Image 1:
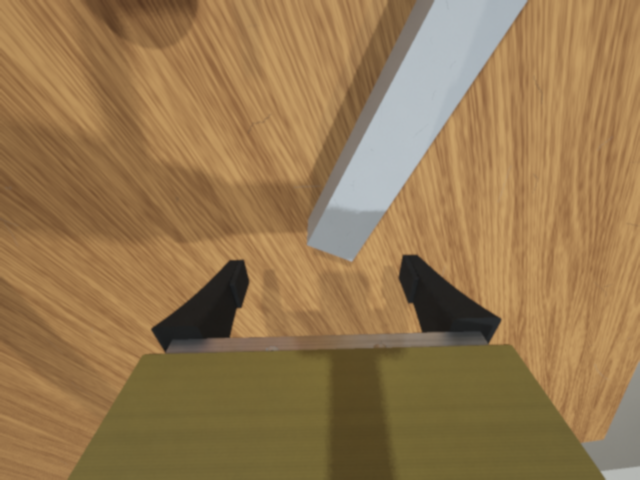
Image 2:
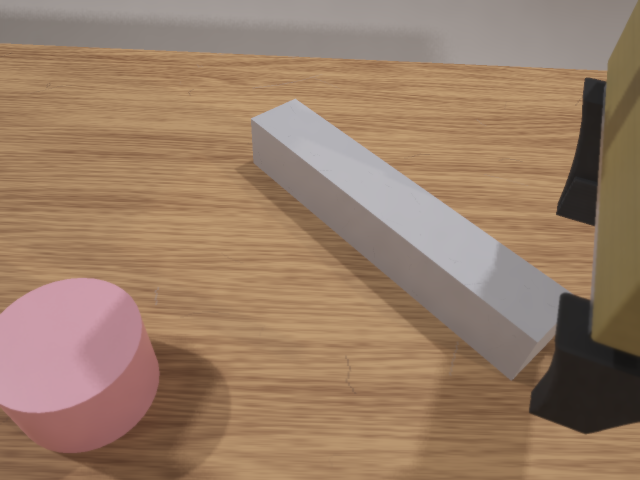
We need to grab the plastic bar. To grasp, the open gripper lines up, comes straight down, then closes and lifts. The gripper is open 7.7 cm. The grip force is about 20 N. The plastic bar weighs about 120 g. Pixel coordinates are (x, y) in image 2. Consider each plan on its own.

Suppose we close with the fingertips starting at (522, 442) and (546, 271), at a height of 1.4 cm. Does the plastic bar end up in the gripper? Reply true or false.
false

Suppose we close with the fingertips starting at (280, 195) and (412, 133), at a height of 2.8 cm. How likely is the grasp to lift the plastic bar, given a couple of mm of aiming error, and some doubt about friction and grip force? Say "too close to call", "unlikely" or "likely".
too close to call

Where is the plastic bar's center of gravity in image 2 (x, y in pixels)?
(387, 218)

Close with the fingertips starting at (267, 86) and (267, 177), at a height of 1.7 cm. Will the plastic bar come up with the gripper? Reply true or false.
false

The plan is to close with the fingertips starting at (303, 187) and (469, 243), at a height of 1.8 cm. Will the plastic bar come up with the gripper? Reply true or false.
false

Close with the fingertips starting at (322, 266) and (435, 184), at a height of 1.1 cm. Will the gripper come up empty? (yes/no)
no

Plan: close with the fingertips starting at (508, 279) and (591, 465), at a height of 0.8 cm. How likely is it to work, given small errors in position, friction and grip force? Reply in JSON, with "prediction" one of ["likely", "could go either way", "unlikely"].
{"prediction": "unlikely"}
